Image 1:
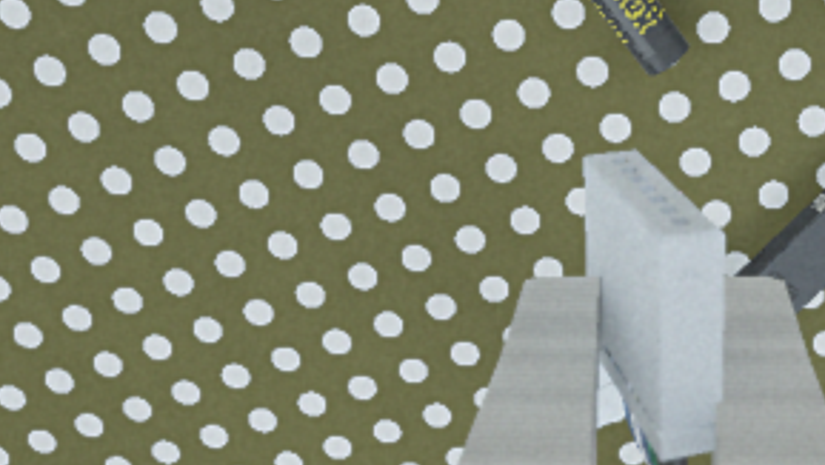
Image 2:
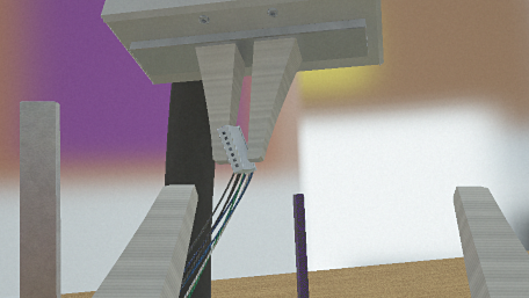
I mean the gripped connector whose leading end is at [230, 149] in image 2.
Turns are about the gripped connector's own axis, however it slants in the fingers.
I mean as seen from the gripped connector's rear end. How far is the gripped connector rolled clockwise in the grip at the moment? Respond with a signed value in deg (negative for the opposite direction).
+19
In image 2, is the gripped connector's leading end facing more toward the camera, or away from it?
Toward
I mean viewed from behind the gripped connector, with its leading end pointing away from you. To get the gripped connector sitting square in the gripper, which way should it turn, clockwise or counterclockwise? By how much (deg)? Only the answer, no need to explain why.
19° counterclockwise
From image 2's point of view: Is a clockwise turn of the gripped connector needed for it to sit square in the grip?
Yes
